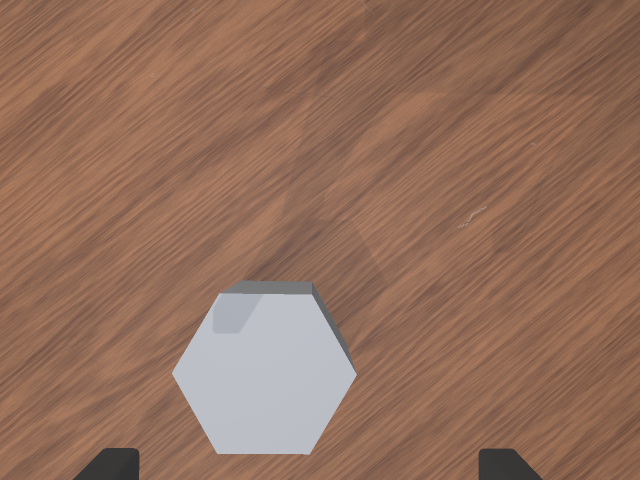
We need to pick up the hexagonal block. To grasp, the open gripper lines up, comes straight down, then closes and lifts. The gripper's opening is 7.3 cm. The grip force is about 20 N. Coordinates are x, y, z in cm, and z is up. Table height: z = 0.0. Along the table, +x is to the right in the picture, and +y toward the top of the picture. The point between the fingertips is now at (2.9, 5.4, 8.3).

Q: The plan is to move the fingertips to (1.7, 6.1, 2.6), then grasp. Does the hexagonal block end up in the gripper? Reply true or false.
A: true

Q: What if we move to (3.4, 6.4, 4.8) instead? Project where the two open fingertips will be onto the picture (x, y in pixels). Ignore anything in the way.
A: (200, 372) and (449, 372)

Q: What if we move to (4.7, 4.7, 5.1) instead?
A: (246, 431) and (498, 431)

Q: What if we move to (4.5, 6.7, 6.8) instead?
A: (228, 381) and (520, 382)

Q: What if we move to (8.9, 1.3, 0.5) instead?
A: (371, 467) and (555, 467)

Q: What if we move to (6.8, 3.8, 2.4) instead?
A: (318, 424) and (526, 425)
